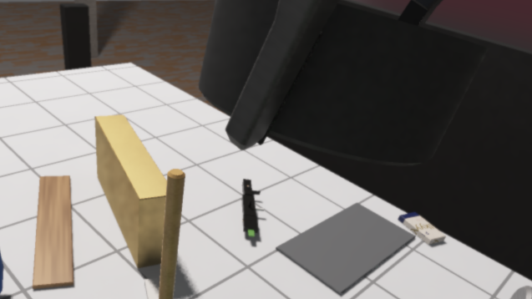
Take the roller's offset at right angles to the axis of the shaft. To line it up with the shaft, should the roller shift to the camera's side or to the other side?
the other side
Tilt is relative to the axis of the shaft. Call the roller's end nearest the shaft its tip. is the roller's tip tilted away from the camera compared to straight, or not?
no
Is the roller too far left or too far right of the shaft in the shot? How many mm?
Right, 27.4 mm
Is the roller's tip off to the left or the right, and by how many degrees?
The left, 5.0°
